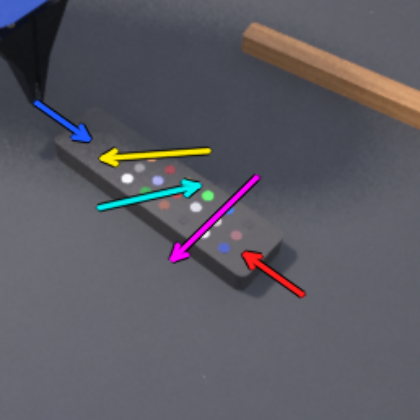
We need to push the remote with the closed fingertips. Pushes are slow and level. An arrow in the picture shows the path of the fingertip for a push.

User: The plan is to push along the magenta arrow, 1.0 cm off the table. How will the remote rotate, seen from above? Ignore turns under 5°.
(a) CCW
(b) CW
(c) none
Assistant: b
